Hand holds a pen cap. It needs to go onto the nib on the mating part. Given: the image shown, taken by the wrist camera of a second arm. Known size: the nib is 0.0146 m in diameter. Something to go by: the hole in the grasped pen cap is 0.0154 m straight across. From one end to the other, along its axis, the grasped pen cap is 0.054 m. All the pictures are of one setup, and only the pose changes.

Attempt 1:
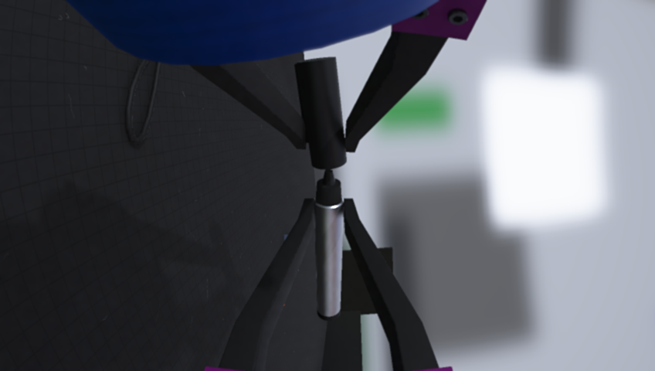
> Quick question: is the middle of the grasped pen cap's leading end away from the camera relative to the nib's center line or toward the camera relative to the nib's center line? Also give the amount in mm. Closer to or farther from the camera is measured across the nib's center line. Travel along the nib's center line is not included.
toward, 0.1 mm
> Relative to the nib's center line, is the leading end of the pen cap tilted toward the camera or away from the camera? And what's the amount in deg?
toward, 0.5°
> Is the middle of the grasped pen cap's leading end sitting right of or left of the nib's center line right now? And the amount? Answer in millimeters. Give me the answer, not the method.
right, 0.3 mm
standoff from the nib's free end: 4.9 mm

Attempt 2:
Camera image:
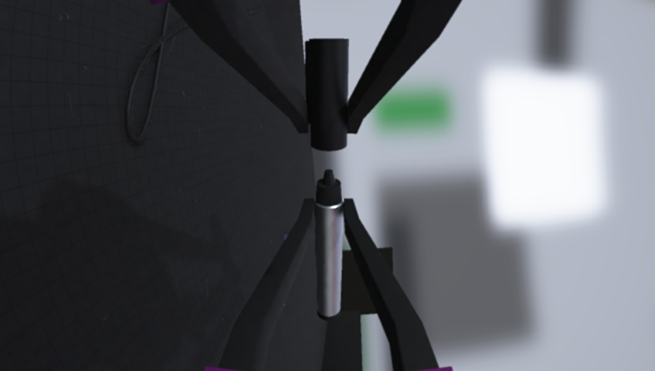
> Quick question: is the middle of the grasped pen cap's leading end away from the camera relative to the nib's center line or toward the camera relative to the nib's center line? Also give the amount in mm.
0.0 mm
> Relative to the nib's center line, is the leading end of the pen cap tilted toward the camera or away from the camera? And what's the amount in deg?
0.0°
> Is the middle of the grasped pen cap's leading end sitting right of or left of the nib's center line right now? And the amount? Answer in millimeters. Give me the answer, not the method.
0.0 mm
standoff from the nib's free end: 14.6 mm

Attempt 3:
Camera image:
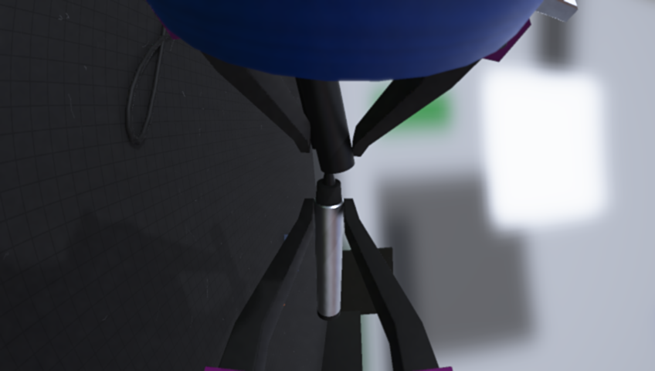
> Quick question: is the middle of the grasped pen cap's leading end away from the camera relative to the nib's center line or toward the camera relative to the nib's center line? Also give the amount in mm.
away, 1.9 mm
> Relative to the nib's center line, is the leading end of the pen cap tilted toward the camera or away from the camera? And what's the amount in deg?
away, 0.4°
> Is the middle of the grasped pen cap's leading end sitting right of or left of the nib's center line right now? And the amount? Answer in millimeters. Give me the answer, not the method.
right, 4.8 mm
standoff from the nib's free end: 2.0 mm

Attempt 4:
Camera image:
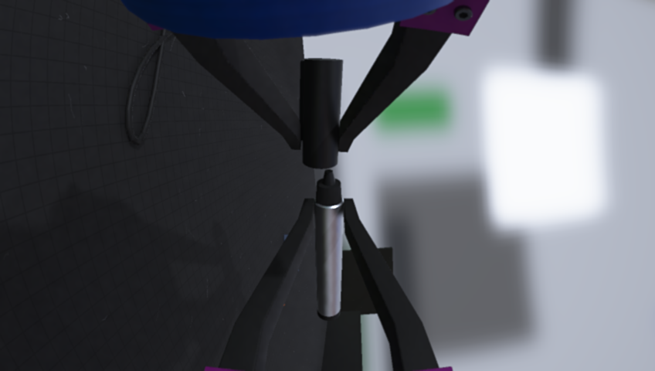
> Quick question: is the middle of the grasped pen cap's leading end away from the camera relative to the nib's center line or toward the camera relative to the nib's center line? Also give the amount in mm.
away, 1.2 mm
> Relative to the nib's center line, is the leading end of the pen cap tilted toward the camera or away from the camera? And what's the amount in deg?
toward, 1.3°
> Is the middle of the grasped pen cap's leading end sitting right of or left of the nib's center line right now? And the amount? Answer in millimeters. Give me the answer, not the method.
left, 4.6 mm
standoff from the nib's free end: 4.5 mm

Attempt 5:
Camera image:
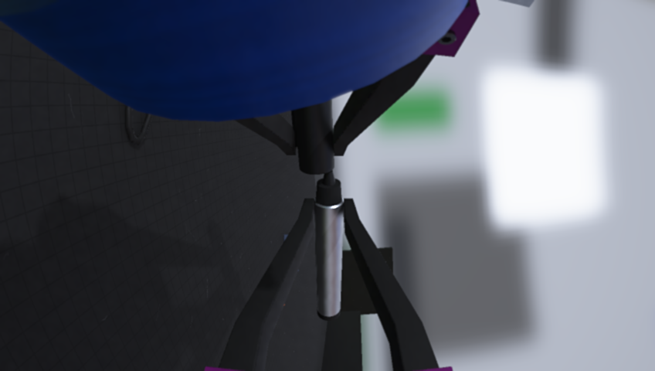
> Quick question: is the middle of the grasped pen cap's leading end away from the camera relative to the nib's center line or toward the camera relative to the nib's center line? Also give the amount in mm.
away, 0.5 mm
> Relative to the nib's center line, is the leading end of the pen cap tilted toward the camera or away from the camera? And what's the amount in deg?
away, 0.7°
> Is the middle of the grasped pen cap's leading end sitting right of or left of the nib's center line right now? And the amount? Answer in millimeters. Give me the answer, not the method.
left, 6.3 mm
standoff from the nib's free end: 1.9 mm

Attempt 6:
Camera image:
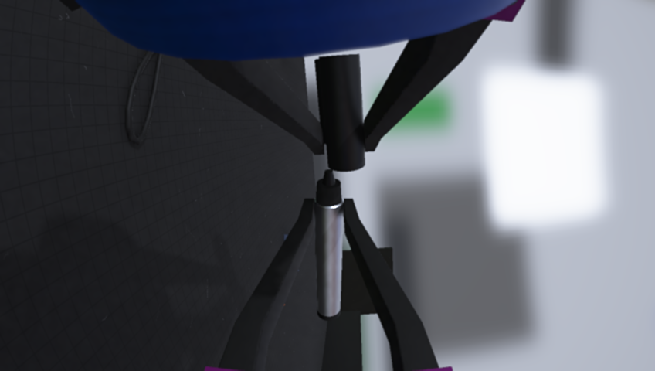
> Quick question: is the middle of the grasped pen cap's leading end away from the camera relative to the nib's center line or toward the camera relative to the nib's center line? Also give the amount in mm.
toward, 8.5 mm
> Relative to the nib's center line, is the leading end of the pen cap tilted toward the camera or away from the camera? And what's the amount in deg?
toward, 3.0°
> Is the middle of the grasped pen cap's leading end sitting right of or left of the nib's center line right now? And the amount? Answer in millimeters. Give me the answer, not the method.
right, 9.1 mm
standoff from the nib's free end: 7.2 mm

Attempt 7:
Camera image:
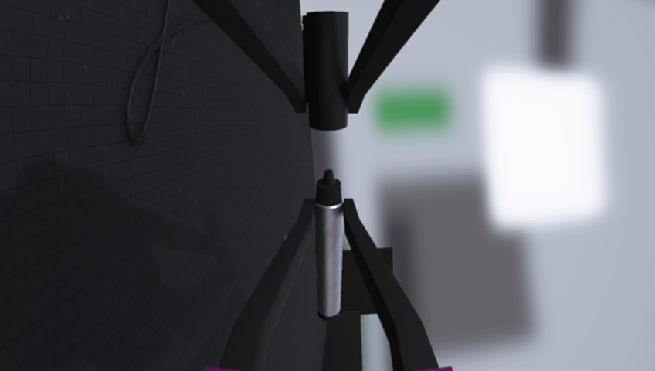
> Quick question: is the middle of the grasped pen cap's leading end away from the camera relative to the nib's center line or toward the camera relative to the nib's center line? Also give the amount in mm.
toward, 5.6 mm
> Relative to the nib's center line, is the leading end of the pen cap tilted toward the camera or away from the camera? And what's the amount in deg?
away, 0.5°
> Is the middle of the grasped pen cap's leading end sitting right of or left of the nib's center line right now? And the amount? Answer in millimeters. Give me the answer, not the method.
left, 0.3 mm
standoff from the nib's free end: 26.9 mm

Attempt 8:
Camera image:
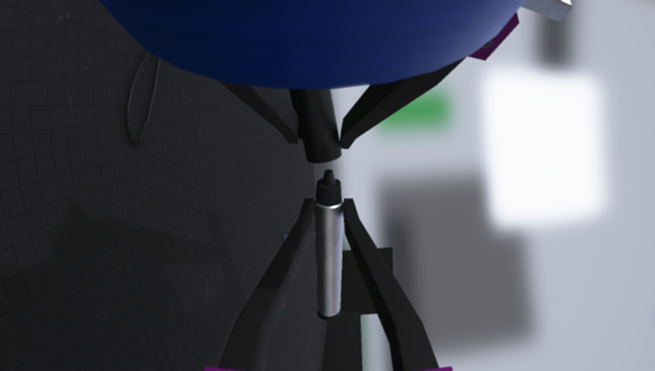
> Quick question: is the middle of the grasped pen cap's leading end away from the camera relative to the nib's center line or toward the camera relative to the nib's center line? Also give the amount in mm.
away, 0.7 mm
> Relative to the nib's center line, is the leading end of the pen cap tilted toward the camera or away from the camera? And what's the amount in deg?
toward, 4.8°
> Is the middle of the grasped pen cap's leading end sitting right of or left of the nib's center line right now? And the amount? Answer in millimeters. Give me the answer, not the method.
left, 2.3 mm
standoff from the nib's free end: 7.5 mm
